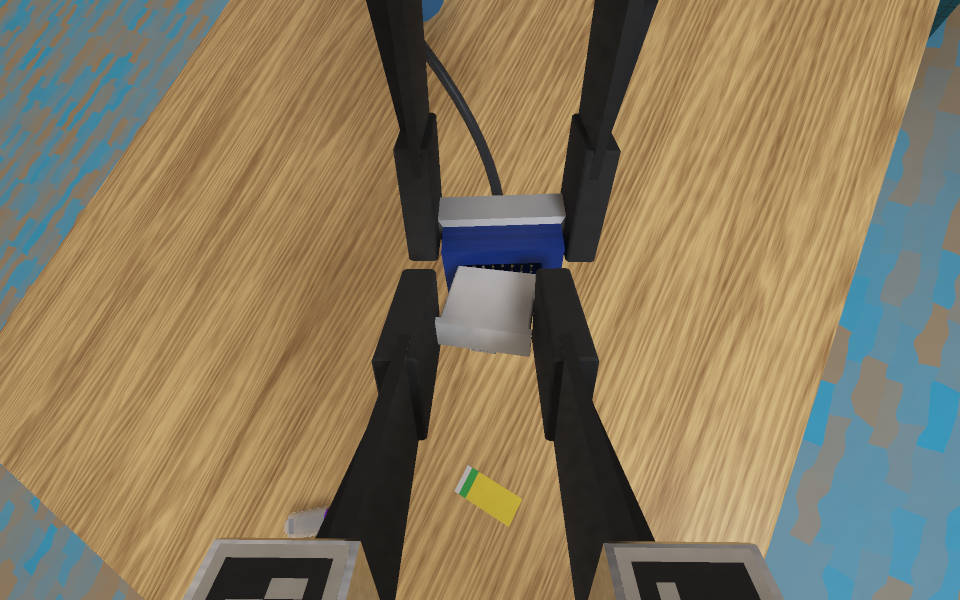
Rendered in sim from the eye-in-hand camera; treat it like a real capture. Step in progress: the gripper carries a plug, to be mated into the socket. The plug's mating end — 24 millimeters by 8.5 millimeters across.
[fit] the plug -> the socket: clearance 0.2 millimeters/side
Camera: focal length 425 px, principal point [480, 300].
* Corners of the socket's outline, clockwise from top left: [462, 265], [543, 262], [540, 281], [464, 282]
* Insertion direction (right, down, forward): [0.00, -0.81, 0.58]
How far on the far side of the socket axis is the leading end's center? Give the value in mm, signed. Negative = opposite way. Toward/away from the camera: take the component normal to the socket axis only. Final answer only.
-2.2
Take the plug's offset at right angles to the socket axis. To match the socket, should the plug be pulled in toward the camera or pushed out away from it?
Pushed out
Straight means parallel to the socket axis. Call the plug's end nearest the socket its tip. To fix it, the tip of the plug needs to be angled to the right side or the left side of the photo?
It needs to be angled to the left side.
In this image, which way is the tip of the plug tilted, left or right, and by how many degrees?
Right, 11 degrees
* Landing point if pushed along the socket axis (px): [497, 268]
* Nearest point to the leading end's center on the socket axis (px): [503, 284]
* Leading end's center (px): [497, 280]
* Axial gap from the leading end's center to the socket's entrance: 4.4 mm
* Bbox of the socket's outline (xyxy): [462, 262, 543, 282]
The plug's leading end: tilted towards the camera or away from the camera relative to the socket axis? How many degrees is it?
Away, 9°
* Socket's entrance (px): [502, 273]
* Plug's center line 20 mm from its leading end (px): [484, 329]
